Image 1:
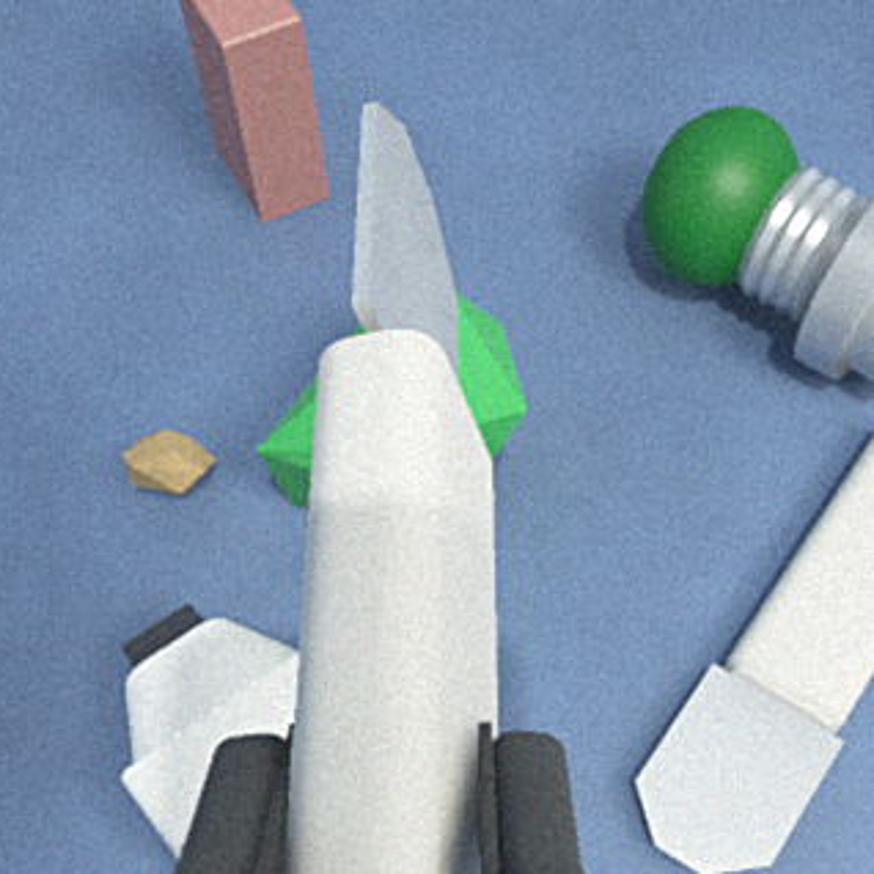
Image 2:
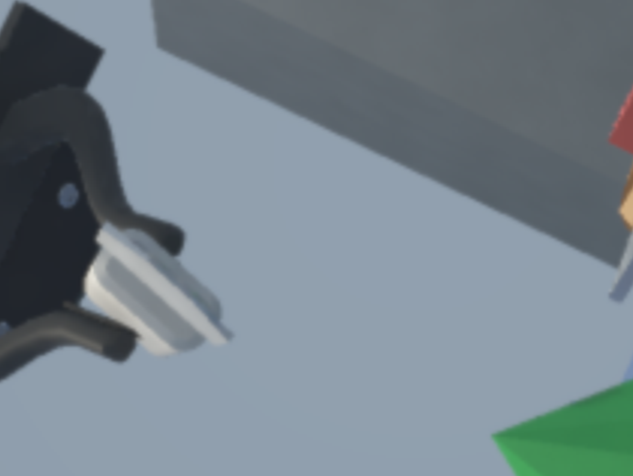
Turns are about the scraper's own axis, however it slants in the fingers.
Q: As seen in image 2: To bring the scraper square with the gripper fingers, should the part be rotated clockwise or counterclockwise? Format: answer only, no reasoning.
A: counterclockwise
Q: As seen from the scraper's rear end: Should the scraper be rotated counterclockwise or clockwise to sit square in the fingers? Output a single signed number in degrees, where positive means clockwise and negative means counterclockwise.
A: 16
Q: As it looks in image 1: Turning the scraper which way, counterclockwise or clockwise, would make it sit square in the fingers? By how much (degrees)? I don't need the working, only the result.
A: 16° clockwise
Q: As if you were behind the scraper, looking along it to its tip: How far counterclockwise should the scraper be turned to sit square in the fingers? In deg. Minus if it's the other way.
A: -16
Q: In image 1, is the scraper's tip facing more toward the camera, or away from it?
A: away
